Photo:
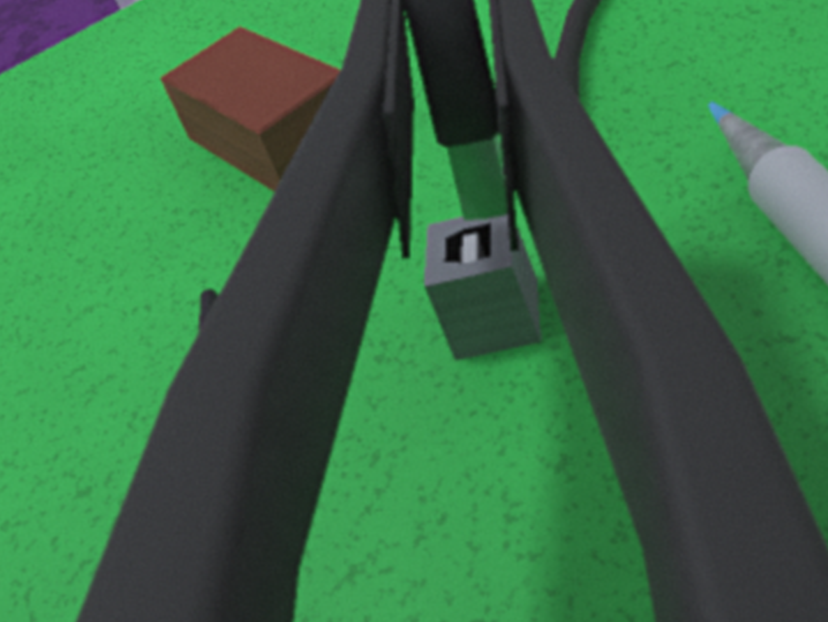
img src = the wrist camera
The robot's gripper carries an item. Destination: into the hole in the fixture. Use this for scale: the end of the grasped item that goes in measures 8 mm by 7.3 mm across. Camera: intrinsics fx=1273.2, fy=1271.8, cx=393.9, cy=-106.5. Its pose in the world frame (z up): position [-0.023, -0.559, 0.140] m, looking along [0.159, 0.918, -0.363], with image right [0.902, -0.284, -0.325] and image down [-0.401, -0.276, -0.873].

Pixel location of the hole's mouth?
(468, 244)
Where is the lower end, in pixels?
(488, 210)
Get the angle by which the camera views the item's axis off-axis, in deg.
70.8°
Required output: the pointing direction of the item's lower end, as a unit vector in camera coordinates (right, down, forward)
[0.23, 0.97, 0.08]
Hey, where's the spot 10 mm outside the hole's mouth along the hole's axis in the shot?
(448, 194)
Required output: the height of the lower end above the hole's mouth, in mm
8.3 mm
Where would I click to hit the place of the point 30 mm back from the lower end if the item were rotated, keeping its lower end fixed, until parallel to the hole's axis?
(425, 45)
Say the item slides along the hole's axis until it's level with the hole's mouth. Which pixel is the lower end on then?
(504, 252)
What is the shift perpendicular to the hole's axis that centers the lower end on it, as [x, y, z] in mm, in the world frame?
[-4.1, 5.8, 0.0]
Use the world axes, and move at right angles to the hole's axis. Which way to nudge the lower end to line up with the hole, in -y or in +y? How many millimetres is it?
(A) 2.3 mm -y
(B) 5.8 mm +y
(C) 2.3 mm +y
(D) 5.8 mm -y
B
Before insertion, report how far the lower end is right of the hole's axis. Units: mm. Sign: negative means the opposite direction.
+4.8
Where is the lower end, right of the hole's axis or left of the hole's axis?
Right
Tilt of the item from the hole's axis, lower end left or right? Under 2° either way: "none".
Left
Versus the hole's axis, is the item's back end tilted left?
No
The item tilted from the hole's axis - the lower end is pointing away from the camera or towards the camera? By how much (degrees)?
Towards, 16.3°
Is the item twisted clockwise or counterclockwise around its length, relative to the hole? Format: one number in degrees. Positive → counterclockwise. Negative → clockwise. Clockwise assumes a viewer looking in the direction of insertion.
+2.8
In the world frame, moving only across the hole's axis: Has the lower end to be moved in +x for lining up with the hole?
No
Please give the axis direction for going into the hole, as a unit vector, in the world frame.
[0.00, 0.00, -1.00]
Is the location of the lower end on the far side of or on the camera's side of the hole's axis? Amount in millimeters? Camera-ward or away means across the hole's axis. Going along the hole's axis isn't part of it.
Camera's side, 5.2 mm
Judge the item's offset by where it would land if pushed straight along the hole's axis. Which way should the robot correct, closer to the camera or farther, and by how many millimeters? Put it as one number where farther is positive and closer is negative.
+5.2 mm
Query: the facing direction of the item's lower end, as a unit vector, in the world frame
[-0.17, -0.26, -0.95]
